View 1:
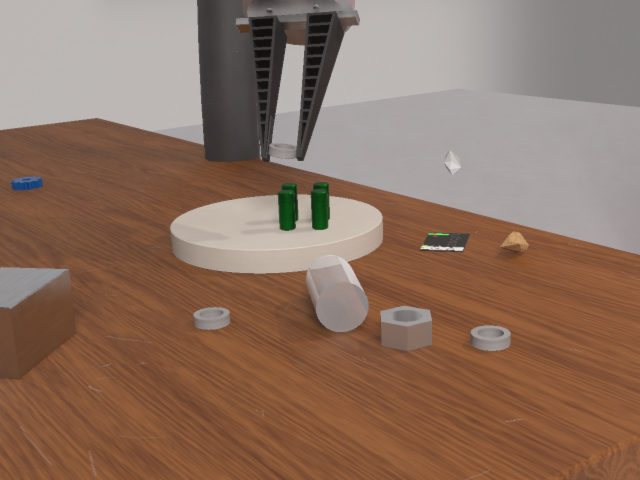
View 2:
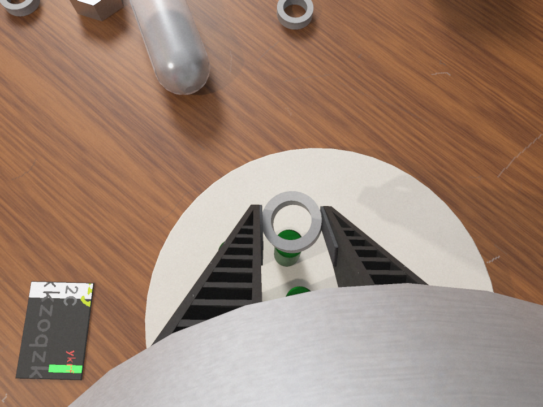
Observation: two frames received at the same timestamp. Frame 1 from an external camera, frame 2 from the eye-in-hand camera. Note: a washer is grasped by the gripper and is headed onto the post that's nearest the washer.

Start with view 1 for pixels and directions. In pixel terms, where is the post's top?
(285, 191)
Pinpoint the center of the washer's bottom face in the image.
(283, 155)
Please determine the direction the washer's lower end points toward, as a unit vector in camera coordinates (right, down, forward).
[-0.12, 0.95, 0.30]
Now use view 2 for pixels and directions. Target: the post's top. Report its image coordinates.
(289, 243)
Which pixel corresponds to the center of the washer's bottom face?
(292, 224)
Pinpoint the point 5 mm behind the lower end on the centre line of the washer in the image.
(291, 220)
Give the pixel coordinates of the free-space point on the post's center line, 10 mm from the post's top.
(290, 238)
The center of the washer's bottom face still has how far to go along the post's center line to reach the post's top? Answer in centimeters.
2.5 cm
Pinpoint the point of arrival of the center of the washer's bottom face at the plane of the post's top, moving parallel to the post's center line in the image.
(289, 238)
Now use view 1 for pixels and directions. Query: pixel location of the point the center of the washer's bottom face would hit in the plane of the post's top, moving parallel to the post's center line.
(285, 192)
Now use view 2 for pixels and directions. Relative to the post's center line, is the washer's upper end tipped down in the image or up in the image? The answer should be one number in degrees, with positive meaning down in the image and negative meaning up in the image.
1
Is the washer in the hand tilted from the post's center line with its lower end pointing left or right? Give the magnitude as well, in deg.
9° right
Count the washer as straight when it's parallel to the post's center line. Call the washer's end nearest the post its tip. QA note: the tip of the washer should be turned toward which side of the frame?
Left
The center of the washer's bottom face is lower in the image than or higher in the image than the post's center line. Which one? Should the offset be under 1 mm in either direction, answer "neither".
Higher
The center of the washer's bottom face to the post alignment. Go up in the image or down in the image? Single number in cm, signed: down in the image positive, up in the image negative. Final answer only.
0.2
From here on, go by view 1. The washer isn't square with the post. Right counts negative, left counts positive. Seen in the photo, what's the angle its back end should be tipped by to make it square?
9°
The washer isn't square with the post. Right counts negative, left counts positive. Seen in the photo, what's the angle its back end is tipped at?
-9°
